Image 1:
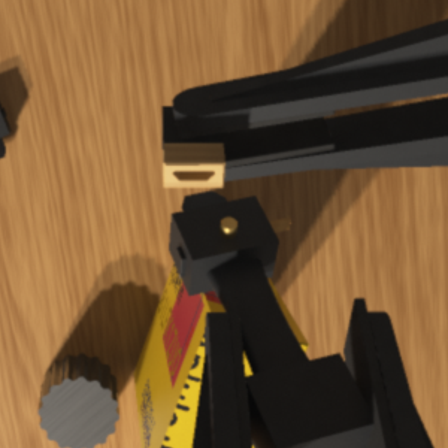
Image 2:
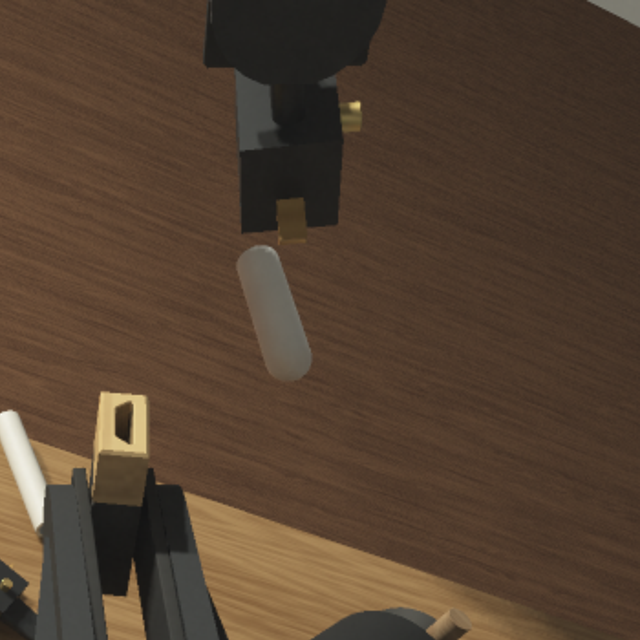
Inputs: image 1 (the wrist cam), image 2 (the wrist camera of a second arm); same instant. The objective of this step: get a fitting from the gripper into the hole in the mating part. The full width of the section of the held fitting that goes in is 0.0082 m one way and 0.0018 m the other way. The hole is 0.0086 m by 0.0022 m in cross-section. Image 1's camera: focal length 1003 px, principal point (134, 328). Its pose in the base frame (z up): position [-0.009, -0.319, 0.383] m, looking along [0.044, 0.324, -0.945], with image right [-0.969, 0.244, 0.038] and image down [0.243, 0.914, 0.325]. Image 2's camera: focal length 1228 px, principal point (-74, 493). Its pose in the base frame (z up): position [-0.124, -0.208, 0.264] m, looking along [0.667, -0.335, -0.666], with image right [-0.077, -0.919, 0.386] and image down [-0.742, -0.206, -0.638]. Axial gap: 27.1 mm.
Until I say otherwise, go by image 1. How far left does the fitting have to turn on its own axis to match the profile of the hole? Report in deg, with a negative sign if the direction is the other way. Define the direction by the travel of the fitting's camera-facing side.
0.0
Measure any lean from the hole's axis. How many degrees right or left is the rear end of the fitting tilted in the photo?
16.3° right.
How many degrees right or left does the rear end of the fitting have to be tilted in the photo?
16.3° left.
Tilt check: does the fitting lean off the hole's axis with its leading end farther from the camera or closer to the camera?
closer
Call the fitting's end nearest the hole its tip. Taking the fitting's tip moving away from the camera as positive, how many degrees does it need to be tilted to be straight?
13.5°
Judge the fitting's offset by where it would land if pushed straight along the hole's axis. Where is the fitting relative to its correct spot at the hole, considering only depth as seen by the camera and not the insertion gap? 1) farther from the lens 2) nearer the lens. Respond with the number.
2
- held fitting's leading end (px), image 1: (198, 195)
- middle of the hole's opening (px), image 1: (194, 176)
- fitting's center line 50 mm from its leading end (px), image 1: (311, 430)
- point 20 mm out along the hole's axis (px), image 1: (198, 234)
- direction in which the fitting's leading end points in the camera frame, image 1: [-0.30, -0.77, 0.57]
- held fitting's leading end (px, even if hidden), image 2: (283, 224)
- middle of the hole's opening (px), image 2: (124, 421)
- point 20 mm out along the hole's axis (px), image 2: (145, 277)
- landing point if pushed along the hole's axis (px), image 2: (238, 427)
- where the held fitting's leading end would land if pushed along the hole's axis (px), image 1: (192, 116)
